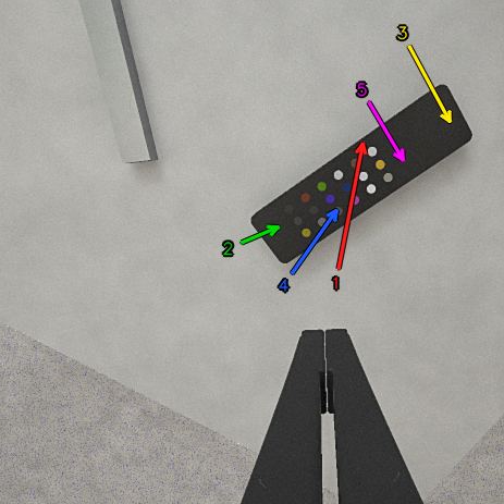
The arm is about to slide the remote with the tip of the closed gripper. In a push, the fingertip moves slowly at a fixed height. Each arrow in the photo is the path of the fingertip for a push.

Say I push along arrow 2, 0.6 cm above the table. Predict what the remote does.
It slides along with almost no turn.
